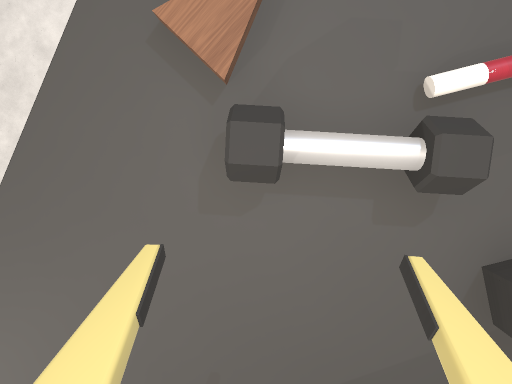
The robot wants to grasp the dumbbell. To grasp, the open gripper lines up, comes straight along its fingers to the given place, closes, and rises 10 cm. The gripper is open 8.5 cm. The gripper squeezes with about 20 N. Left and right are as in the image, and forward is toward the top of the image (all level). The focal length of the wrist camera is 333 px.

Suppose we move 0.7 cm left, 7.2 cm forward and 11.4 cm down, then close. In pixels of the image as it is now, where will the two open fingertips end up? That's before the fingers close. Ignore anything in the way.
(198, 96) and (325, 101)

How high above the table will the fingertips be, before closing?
4.2 cm

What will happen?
The fingers miss it, and close on air.

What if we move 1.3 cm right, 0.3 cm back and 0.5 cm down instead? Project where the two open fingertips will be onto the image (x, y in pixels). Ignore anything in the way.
(203, 253) and (430, 263)

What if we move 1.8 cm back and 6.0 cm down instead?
(196, 249) and (353, 257)
